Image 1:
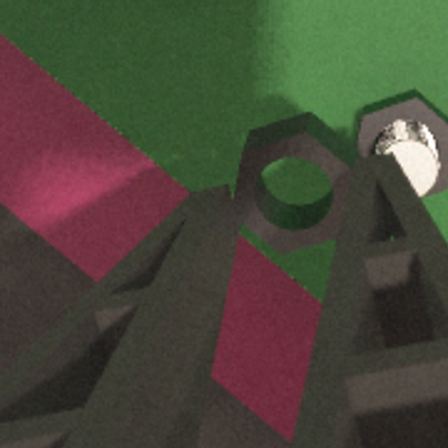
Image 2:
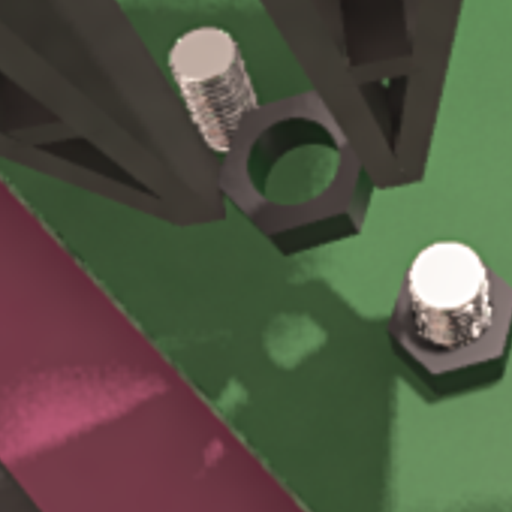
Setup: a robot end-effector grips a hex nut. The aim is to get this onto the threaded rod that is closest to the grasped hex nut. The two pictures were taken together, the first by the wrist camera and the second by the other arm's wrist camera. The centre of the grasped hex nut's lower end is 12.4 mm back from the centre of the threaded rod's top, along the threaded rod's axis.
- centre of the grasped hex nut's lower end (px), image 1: [299, 169]
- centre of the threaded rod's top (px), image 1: [407, 169]
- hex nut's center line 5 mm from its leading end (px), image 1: [295, 187]
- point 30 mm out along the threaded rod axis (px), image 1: [416, 239]
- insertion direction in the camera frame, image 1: [-0.04, -0.08, 1.00]
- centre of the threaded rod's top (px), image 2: [446, 274]
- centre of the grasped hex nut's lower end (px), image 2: [309, 185]
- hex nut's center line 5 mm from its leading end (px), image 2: [297, 167]
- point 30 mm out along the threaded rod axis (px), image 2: [420, 119]
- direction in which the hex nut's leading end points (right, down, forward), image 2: [0.08, 0.43, 0.90]
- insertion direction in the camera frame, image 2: [0.03, 0.57, 0.82]
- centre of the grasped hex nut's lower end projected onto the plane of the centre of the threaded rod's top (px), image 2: [328, 243]
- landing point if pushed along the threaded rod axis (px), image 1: [303, 145]
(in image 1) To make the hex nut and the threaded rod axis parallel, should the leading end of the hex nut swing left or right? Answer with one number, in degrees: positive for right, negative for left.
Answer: -2
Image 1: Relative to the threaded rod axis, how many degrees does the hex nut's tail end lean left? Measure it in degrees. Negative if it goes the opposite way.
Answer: +2
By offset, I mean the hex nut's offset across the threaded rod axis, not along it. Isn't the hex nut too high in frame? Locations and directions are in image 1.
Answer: Yes
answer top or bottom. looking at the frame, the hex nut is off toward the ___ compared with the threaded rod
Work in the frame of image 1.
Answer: top
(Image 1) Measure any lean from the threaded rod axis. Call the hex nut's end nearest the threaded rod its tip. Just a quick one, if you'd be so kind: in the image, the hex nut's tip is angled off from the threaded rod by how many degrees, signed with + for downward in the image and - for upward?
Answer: -9°
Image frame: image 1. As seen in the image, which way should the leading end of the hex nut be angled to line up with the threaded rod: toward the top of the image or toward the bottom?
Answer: bottom
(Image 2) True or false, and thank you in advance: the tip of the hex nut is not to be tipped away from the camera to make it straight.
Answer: True
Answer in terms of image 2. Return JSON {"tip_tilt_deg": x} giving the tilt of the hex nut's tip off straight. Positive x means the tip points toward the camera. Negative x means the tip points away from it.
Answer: {"tip_tilt_deg": -8}
